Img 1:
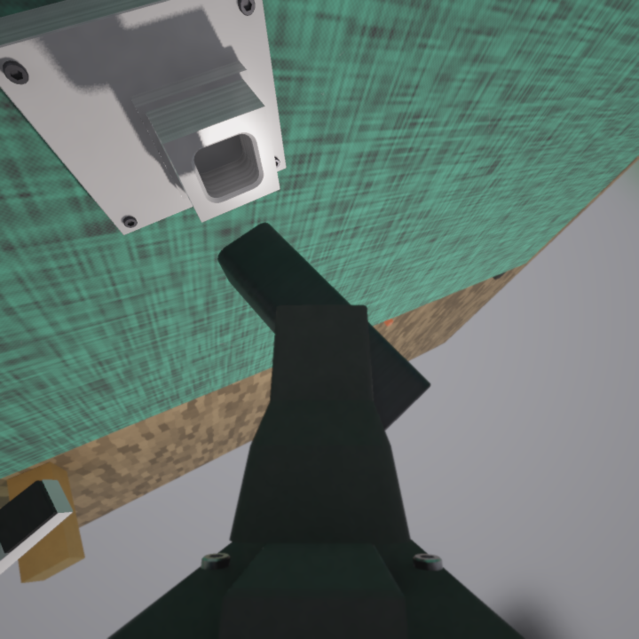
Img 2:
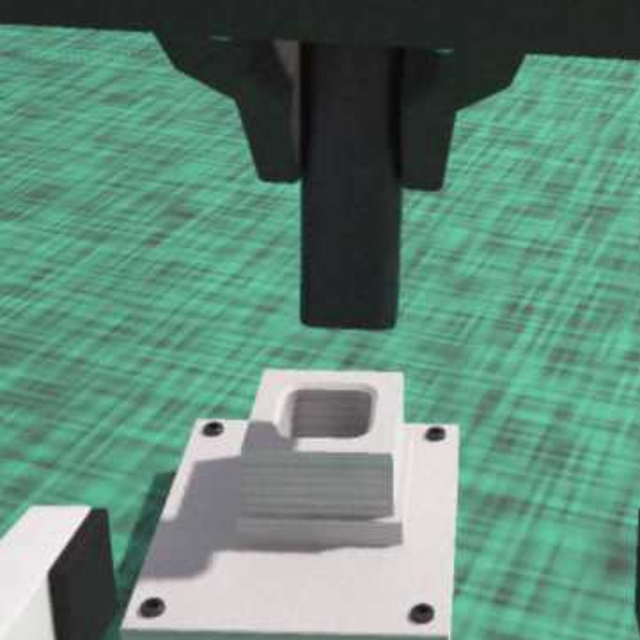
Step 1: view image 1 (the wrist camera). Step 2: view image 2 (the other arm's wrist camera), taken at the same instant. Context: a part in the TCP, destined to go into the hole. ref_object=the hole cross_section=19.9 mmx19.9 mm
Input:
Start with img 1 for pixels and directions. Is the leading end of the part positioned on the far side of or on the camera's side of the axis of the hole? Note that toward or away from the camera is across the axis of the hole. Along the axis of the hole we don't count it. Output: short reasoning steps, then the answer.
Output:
Img 1: leading end at (248, 253), hole at (230, 170)
Img 2: leading end at (350, 314), hole at (325, 409)
Let g be the gap along the axis, d the offset away from img 1's camera, and s the offset to the right in img 1
s ≈ -9.4 mm
In img 1 it looks 22.6 mm out along the axis: 0.64 g + 0.76 d + 0.04 s = 22.6
In img 2 it looks 6.1 mm across the axis (right is positive): 1.0 d - 0.03 s = 6.1
Solving: g = 29.0 mm, d = 5.8 mm
Final answer: far side
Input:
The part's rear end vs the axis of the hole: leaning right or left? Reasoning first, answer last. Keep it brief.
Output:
Leading end at (248, 253)
50 mm back along its center line: (357, 370)
If it were straight, that would be at (328, 389)
The difference has a component of 34.6 px right
At about 3.79 px/mm, that's 34.6 / 3.79 = 9.1 mm
Its rear end leans asin(9.1 / 50) = 10° that way, so its leading end points left
Final answer: right
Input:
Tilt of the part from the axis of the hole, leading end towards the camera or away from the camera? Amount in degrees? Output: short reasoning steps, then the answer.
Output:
If it were straight, the part would be seen about 52° from end-on
It's seen about 56° from end-on
Its rear end leans 56 - 52 = 4° away from the camera, so its leading end points towards the camera
Final answer: towards, 4°
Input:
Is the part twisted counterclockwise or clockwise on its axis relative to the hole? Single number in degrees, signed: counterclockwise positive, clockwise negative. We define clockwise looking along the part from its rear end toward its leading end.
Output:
+1
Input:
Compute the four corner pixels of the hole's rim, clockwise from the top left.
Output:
(191, 155), (251, 132), (262, 182), (212, 203)
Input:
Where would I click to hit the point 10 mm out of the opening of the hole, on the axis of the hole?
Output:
(242, 188)
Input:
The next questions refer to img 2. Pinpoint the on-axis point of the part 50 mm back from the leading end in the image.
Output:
(356, 66)
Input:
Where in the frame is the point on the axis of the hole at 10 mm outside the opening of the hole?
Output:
(323, 370)
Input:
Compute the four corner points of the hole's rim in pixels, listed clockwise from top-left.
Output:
(287, 384), (374, 386), (366, 435), (273, 433)
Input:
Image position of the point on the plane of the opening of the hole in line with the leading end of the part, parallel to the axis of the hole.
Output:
(355, 430)
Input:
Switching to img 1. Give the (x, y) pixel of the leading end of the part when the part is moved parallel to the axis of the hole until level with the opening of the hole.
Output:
(214, 196)
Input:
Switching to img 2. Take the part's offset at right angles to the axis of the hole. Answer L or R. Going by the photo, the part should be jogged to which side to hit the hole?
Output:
L
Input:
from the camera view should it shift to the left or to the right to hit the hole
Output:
to the left
